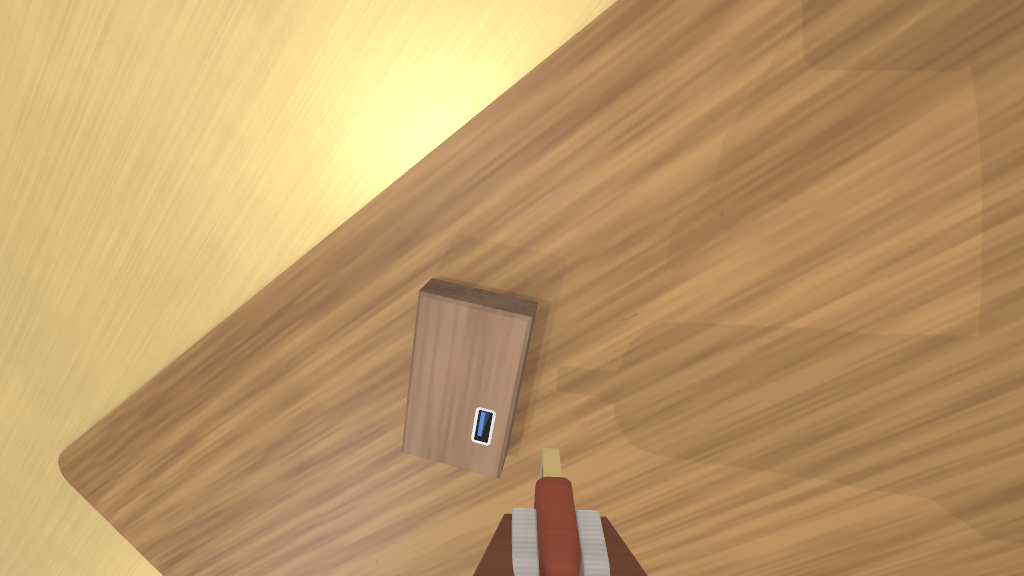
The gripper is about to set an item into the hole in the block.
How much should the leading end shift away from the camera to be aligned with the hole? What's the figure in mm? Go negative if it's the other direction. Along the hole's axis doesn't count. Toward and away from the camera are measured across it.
15.5
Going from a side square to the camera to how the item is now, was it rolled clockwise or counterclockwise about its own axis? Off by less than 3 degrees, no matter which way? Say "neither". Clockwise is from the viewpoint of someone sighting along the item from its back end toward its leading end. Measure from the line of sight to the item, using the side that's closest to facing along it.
clockwise
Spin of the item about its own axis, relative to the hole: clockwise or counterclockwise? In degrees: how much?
8 degrees counterclockwise
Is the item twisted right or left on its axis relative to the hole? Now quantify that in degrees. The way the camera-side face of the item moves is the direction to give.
8 degrees left
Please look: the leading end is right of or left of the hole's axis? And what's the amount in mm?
21.8 mm right
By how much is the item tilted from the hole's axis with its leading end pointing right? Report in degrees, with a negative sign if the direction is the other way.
-10
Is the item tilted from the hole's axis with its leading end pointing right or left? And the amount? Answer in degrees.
10 degrees left
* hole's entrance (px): [483, 426]
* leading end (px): [549, 465]
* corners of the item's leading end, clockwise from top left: [541, 447], [559, 447], [556, 483], [539, 483]
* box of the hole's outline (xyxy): [473, 409, 493, 443]
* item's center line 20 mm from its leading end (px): [554, 526]
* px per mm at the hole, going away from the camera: 2.5
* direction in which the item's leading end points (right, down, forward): [0.01, -0.37, 0.93]
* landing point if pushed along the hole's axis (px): [558, 408]
